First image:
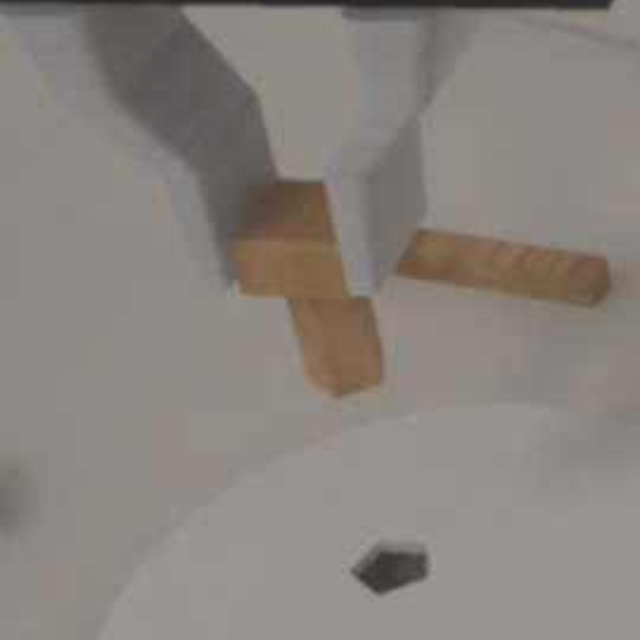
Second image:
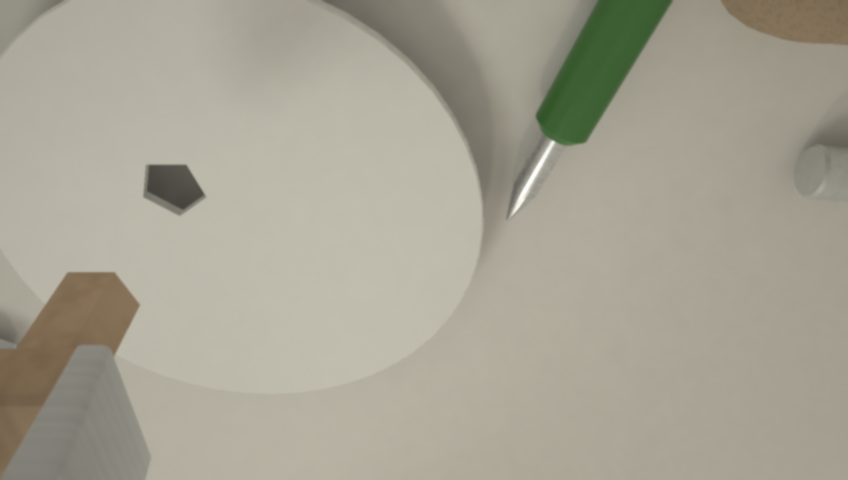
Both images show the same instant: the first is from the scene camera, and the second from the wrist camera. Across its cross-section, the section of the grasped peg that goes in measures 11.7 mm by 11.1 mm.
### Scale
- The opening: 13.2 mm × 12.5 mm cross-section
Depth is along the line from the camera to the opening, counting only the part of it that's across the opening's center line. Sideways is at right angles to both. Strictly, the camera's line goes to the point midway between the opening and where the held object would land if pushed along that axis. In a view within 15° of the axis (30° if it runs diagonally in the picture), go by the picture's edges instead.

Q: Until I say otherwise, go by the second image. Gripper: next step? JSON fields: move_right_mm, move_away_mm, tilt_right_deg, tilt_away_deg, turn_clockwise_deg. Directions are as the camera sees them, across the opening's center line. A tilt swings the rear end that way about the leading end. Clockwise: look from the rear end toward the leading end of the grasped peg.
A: {"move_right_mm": 1.4, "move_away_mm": 1.9, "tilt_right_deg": 0, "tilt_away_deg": 0, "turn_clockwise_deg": 0}
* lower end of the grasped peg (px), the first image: (351, 377)
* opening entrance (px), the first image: (392, 565)
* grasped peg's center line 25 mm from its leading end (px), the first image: (314, 234)
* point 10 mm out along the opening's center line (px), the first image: (379, 517)
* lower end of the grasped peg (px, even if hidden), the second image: (102, 292)
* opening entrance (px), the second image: (172, 188)
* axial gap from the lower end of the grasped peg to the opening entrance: 35.1 mm
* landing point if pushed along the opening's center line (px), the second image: (169, 178)
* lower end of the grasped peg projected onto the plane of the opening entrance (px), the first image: (397, 555)

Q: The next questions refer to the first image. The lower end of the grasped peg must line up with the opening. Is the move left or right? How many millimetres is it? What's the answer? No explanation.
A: left, 1.1 mm

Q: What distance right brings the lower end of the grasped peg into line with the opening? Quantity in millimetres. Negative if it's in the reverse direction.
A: -1.1
